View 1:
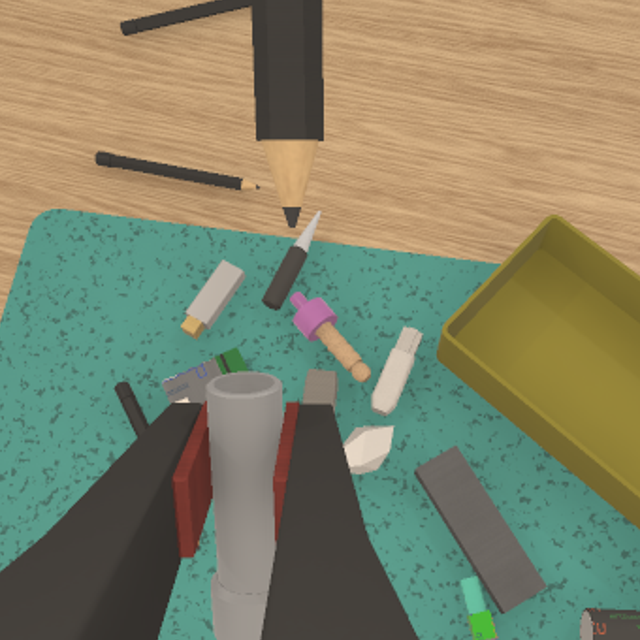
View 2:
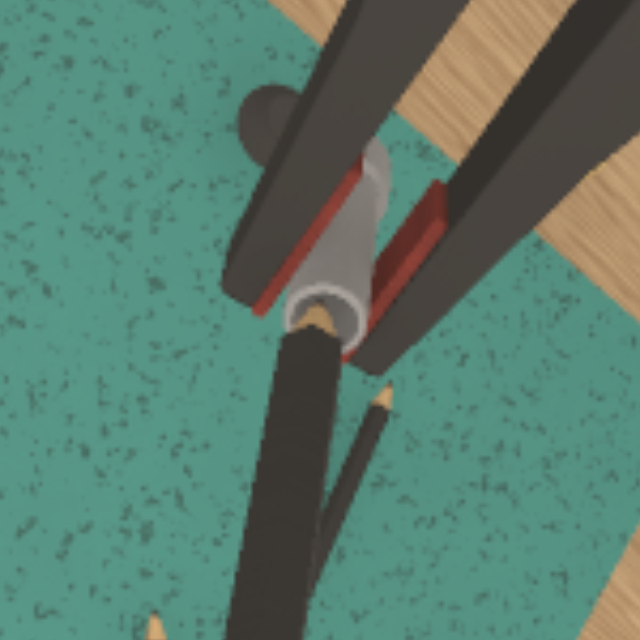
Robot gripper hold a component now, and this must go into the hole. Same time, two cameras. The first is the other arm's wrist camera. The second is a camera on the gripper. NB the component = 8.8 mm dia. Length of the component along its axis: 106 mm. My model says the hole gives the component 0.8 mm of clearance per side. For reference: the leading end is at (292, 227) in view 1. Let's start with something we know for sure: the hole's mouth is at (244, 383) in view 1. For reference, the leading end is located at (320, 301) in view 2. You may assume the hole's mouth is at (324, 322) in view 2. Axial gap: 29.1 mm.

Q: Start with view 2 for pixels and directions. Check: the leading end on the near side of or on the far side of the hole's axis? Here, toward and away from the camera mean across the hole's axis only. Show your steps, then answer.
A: View 2: leading end at (320, 301), hole at (324, 322)
View 1: leading end at (292, 227), hole at (244, 383)
Let g be the gap along the axis, d the offset away from view 2's camera, and s the offset to the right in view 2
s ≈ -1.1 mm
In view 2 it looks -2.5 mm out along the axis: 0.55 g + 0.84 d = -2.5
In view 1 it looks 20.6 mm out along the axis: 0.94 g + 0.32 d - 0.1 s = 20.6
Solving: g = 29.4 mm, d = -22.2 mm
=> near side
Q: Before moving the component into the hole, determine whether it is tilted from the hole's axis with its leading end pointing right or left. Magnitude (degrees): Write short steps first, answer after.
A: Leading end at (320, 301)
50 mm back along its center line: (275, 569)
If it were straight, that would be at (283, 555)
The difference has a component of 6.1 px left
At about 9.49 px/mm, that's 6.1 / 9.49 = 0.6 mm
Its rear end leans asin(0.6 / 50) = 1° that way, so its leading end points right
=> right, 1°
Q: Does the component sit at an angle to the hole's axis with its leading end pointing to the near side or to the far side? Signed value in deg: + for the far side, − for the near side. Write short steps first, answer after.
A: If it were straight, the component would be seen about 32° from end-on
It's seen about 35° from end-on
Its rear end leans 35 - 32 = 3° to the far side, so its leading end points to the near side
=> -3
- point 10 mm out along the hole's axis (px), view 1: (241, 326)
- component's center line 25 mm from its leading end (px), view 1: (287, 22)
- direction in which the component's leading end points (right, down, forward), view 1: [0.00, 0.95, 0.31]
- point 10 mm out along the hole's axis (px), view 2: (319, 359)
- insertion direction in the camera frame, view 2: [0.01, -0.66, 0.75]
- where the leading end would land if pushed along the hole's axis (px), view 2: (335, 192)
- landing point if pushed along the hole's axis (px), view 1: (296, 427)
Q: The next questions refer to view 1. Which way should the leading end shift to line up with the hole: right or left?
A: left
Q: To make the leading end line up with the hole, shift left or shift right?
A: left
